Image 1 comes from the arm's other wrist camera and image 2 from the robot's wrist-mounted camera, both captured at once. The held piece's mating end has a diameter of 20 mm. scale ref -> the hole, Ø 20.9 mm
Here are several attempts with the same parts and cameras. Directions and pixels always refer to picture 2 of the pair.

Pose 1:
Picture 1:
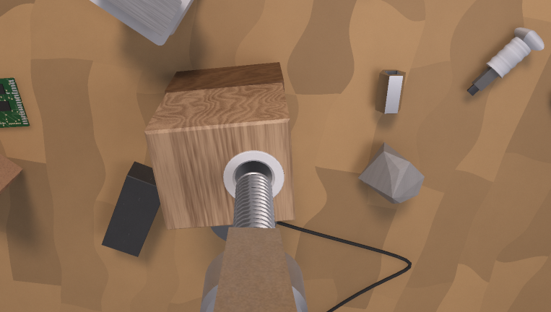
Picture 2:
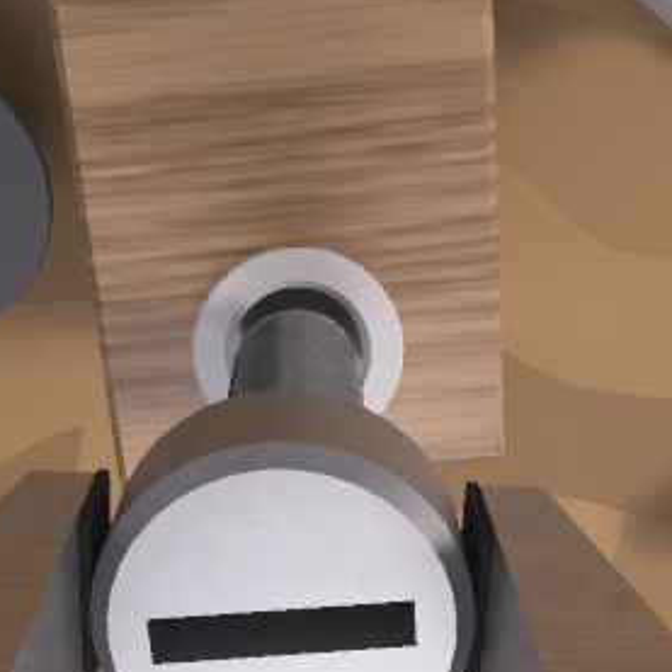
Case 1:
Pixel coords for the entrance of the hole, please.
x=297, y=353
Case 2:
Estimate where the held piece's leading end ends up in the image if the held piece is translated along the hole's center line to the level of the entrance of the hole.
x=297, y=353

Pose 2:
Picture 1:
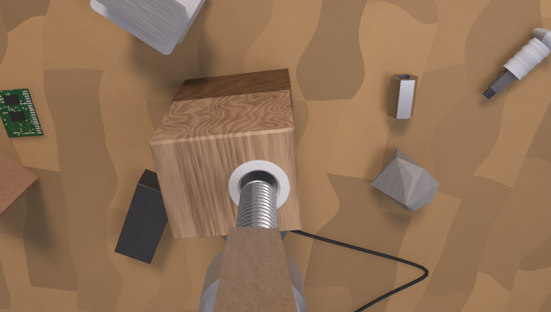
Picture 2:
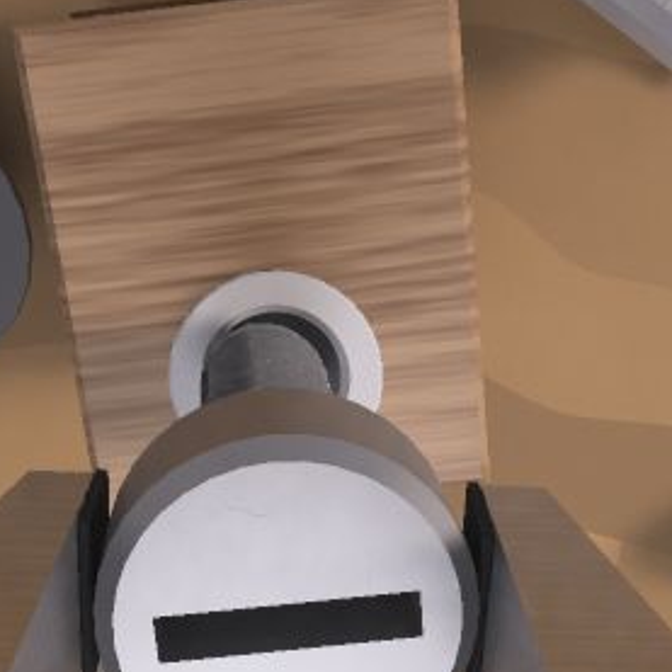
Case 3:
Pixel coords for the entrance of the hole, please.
x=275, y=379
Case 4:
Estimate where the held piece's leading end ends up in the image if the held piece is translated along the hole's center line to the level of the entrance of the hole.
x=264, y=376

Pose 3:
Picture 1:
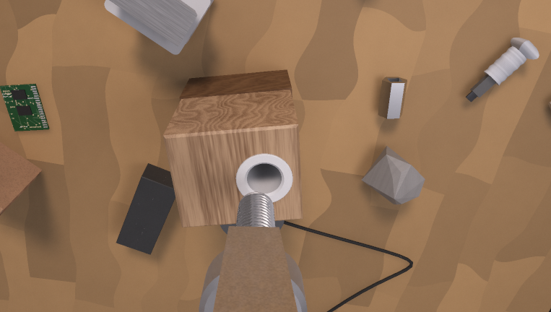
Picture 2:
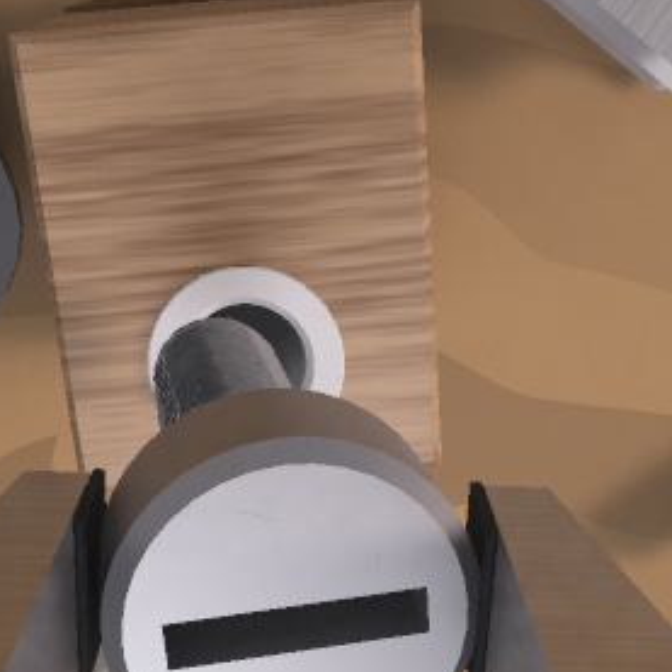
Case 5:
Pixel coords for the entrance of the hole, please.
x=245, y=365
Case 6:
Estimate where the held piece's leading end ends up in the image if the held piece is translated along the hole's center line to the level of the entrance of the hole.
x=224, y=337

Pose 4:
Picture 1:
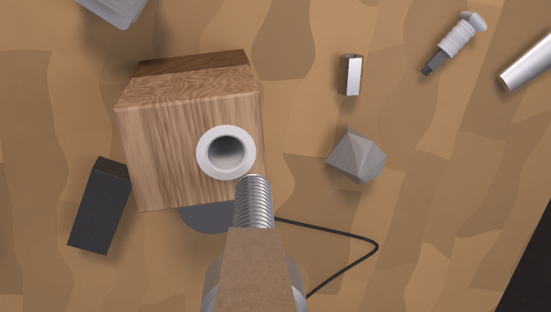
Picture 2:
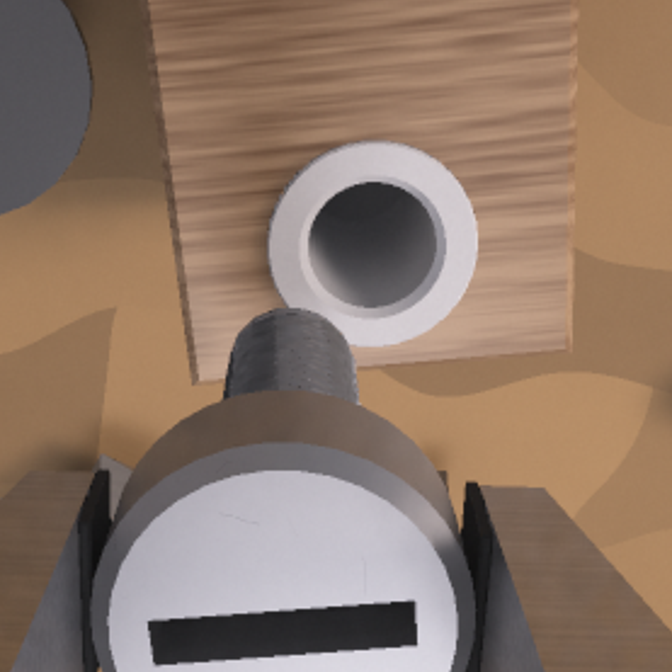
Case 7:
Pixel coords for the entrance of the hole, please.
x=372, y=249
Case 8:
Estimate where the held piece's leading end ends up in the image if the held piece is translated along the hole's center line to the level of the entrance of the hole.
x=289, y=327
